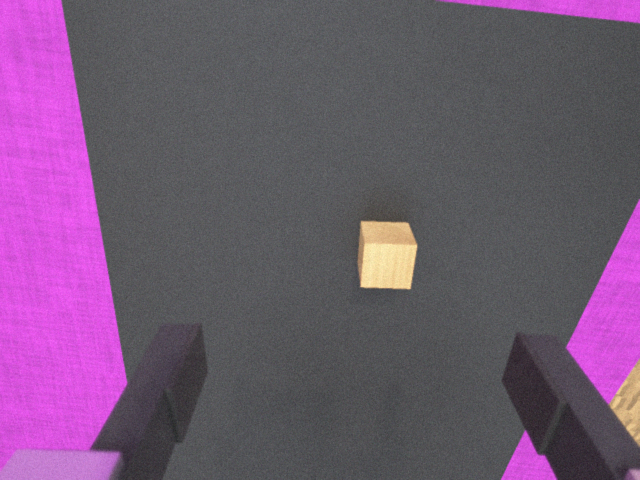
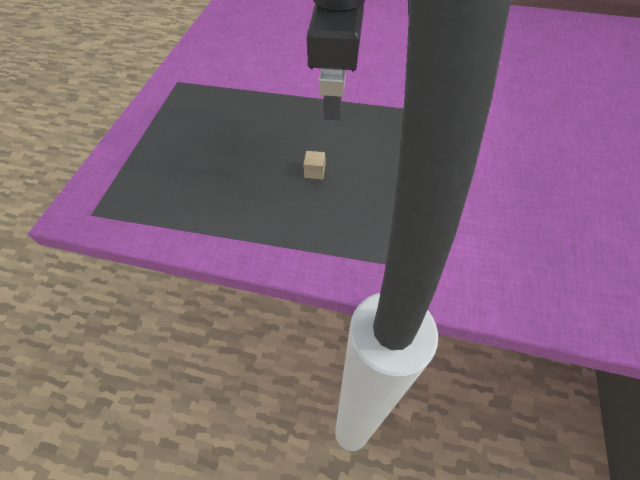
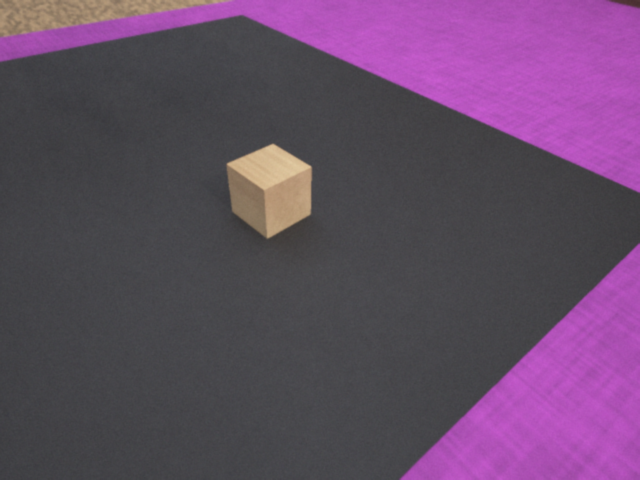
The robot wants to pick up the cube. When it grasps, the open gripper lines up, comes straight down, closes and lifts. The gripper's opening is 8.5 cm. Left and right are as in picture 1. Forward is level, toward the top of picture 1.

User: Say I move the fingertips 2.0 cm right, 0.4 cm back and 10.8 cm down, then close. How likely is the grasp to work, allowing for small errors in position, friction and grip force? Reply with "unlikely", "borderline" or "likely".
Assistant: borderline

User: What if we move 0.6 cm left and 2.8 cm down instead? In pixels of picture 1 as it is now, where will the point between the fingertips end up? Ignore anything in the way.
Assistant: (332, 293)

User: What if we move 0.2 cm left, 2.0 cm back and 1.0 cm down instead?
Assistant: (344, 376)

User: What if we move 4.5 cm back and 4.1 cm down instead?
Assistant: (346, 364)

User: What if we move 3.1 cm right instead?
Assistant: (466, 353)

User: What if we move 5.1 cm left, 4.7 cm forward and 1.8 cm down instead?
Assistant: (167, 167)

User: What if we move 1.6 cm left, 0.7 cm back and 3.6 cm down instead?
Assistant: (307, 296)

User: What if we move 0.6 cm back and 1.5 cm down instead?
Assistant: (352, 333)
